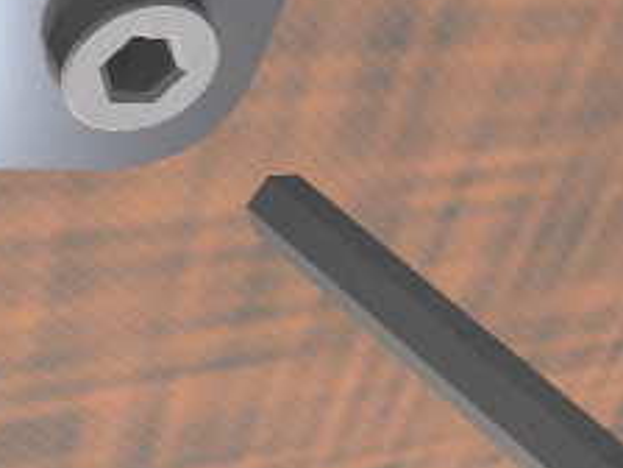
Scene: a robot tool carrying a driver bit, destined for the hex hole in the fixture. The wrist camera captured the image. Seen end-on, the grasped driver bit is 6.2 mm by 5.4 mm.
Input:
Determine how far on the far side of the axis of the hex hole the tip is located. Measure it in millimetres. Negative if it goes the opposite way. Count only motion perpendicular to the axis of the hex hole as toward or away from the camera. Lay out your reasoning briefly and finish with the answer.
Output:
Tip at [273, 201], hex hole at [144, 69]
Gap along the axis ≈ 17.3 mm
Pushed straight in, it lands at [195, 69]
Its miss has a component of 24.7 px away from the camera
Scale that way ≈ 8.06 px/mm
Offset = 24.7 / 8.06 = 3.1 mm
So: 3.1

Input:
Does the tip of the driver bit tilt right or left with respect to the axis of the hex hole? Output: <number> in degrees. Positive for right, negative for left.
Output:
-13

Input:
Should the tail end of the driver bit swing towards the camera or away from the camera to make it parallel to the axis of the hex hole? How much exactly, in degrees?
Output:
away, 8°

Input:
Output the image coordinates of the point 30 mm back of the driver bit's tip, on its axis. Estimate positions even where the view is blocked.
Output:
[493, 389]

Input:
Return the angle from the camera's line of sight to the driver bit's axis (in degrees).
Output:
45°

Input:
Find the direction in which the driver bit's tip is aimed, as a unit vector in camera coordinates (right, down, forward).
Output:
[-0.63, -0.52, 0.57]
